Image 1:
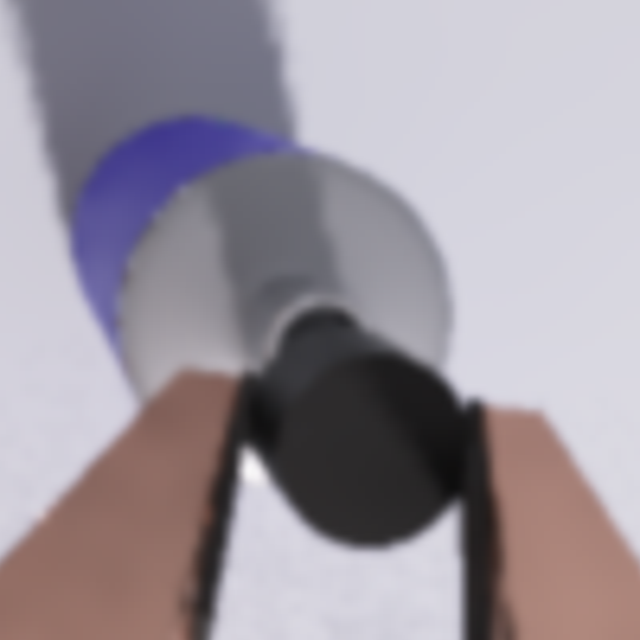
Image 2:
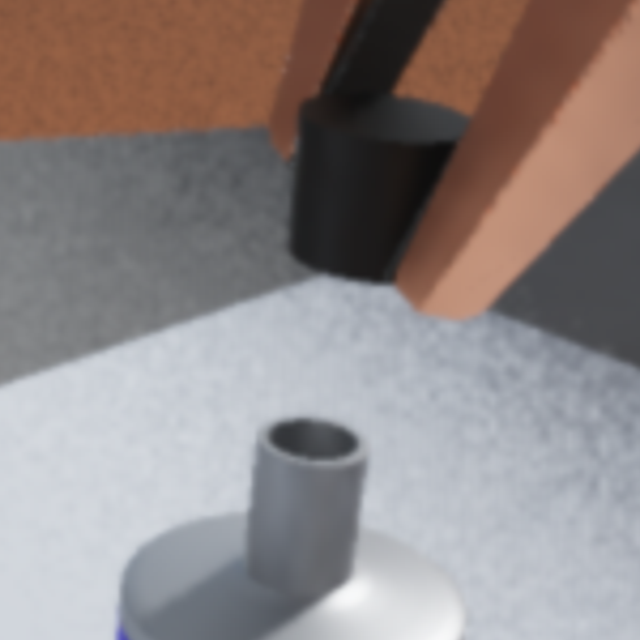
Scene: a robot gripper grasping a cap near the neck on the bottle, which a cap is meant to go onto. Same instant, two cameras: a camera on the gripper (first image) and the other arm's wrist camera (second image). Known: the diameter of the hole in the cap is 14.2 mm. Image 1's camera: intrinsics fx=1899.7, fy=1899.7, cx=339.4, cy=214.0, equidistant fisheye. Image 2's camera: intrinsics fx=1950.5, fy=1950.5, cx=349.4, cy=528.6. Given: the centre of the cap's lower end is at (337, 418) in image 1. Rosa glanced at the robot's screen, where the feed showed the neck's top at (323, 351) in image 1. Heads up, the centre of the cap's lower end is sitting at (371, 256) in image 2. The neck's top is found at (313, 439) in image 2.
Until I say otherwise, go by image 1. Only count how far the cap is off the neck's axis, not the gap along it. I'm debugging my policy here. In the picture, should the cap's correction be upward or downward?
Upward
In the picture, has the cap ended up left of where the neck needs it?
Yes
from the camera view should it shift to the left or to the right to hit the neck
to the right
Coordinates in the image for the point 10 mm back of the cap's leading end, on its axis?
(363, 441)
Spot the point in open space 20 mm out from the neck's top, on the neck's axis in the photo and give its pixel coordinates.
(364, 387)
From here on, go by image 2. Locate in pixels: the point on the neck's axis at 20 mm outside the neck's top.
(333, 267)
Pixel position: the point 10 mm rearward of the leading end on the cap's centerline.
(382, 162)
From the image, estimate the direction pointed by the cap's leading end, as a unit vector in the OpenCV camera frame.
[-0.10, 0.89, 0.45]
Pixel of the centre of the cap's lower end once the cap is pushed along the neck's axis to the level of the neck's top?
(347, 446)
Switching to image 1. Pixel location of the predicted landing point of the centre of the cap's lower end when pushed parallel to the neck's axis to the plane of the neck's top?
(294, 375)
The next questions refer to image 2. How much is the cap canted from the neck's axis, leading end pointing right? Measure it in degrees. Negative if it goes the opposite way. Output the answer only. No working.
+1
